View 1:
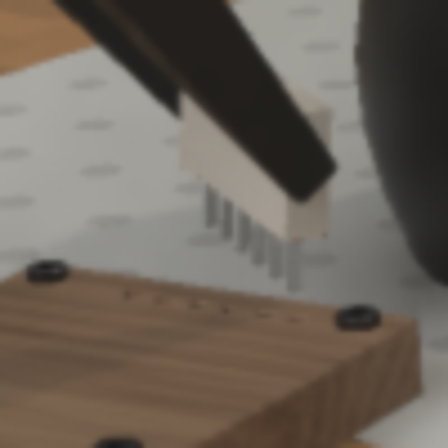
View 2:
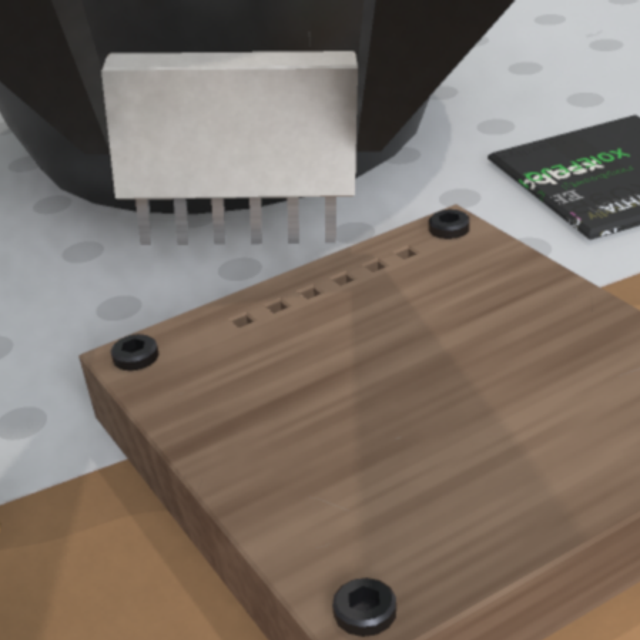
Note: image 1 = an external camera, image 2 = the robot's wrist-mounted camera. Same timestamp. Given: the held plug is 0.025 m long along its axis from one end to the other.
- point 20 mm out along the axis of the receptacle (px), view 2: (313, 142)
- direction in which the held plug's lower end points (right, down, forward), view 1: [-0.05, 0.92, 0.38]
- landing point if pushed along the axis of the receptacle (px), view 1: (250, 267)
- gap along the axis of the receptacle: 1 mm

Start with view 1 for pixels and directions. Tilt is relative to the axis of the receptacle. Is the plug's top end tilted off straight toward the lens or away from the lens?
Toward the lens, 3.5 degrees.

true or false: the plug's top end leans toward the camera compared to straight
true
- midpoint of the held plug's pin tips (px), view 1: (250, 257)

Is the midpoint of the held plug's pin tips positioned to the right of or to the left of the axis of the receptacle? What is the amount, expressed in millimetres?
right, 5 mm
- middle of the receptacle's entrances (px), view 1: (213, 306)
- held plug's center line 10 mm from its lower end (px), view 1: (252, 184)

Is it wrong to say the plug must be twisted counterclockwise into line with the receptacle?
No

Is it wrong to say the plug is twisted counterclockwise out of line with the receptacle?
Yes
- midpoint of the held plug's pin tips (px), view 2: (238, 241)
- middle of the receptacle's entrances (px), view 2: (327, 284)

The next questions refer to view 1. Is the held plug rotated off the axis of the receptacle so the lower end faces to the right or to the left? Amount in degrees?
left, 5.1°

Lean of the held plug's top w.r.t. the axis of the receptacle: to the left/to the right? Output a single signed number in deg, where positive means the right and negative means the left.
5.1
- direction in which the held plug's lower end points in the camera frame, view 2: [0.01, 0.82, 0.58]
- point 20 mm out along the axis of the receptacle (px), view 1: (202, 153)
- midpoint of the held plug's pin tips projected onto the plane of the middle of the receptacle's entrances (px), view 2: (239, 250)

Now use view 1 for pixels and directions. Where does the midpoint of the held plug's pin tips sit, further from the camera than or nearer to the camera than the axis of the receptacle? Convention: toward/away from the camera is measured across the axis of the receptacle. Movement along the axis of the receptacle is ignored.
further

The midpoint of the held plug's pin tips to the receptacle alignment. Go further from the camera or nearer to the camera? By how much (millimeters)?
nearer, 15 mm
